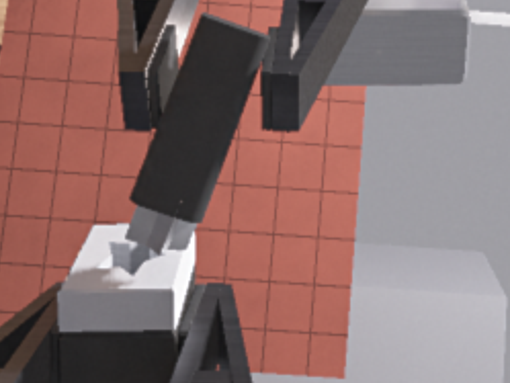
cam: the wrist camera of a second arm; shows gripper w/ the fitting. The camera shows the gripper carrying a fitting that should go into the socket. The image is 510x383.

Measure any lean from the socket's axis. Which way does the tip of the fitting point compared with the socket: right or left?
Left
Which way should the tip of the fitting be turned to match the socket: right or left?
Right
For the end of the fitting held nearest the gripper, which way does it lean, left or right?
right
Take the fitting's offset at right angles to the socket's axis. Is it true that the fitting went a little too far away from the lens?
No
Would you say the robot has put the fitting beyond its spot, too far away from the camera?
No
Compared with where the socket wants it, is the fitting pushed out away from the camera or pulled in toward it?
Pulled in
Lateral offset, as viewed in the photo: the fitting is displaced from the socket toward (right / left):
Right
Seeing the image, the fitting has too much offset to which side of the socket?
The right
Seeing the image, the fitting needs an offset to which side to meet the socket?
The left
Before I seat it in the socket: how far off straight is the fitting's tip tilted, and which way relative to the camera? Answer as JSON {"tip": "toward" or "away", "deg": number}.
{"tip": "toward", "deg": 12}
